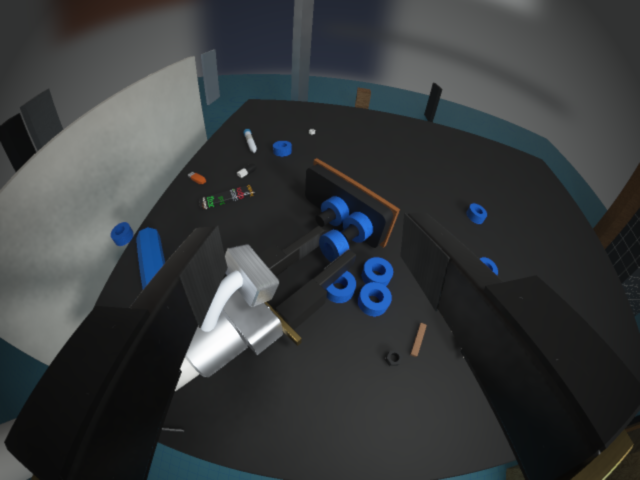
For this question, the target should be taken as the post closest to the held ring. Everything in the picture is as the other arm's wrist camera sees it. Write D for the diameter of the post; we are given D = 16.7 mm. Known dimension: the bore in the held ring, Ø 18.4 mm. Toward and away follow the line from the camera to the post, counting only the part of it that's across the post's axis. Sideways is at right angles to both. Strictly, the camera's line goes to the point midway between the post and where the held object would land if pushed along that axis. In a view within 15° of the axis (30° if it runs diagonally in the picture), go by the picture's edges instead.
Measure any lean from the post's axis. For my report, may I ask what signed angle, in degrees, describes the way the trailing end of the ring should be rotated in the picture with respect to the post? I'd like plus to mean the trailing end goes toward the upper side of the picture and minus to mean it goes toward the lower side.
-6.1°
